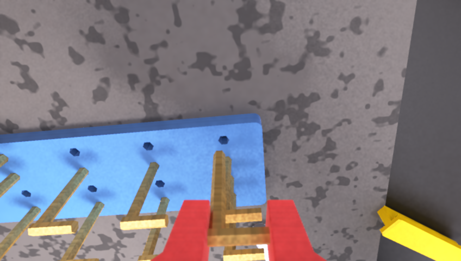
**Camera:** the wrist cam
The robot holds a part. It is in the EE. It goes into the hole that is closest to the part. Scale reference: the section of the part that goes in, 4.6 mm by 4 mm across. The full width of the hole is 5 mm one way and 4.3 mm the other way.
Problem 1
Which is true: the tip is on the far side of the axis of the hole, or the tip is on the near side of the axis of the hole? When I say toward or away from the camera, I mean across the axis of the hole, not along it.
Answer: near side
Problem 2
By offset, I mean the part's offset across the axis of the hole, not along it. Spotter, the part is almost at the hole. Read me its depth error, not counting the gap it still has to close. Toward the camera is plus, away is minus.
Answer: +3 mm
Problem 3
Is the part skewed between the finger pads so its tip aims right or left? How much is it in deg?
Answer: 3° left
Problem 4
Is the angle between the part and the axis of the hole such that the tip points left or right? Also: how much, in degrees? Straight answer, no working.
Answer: 2° left
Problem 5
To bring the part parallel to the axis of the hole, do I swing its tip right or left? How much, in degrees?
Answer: 2° right
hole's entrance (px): [223, 140]
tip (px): [219, 154]
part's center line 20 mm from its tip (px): [218, 189]
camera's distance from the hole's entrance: 11.9 cm
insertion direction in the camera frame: [0.00, -0.50, 0.87]
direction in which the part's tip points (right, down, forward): [-0.04, -0.47, 0.88]
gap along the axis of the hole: 15 mm
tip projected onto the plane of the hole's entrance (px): [221, 134]
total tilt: 3°
